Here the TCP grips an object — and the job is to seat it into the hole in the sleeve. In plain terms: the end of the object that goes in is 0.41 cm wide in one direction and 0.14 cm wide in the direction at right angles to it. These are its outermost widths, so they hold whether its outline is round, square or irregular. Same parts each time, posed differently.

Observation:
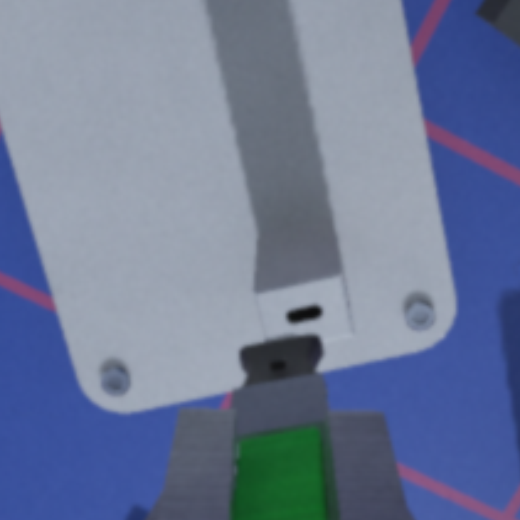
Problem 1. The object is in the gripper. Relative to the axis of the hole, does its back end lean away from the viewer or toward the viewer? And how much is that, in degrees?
0 degrees
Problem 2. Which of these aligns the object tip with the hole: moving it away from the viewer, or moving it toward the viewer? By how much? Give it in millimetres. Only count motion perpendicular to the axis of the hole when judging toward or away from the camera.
0.5 mm toward
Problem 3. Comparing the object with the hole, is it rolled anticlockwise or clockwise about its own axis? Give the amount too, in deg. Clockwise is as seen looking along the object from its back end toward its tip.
2 degrees clockwise

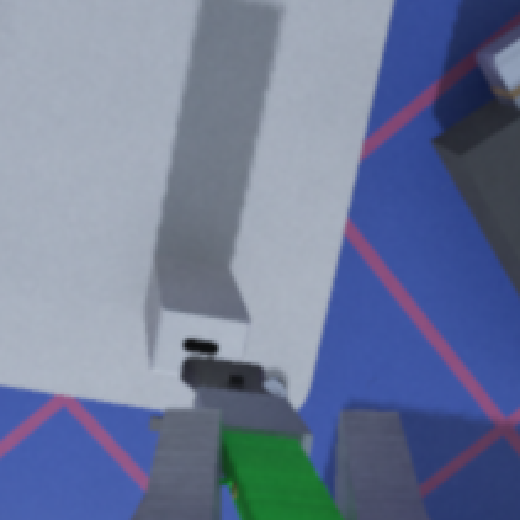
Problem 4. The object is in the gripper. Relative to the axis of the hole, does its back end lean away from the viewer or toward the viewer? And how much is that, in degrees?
1 degree toward
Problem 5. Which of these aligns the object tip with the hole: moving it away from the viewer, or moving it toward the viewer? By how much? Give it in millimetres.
0.8 mm toward
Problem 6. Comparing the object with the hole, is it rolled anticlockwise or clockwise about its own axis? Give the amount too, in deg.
2 degrees anticlockwise

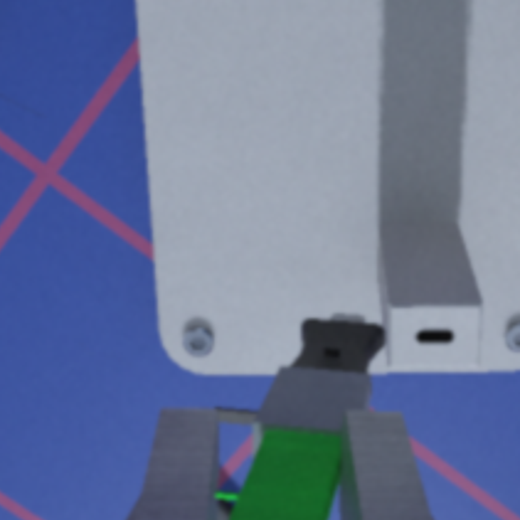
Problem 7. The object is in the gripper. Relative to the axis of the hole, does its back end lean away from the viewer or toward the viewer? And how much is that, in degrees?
2 degrees toward
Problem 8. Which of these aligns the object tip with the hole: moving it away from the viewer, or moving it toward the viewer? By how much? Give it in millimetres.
4.9 mm away
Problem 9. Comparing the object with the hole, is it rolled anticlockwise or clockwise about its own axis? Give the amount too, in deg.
3 degrees clockwise
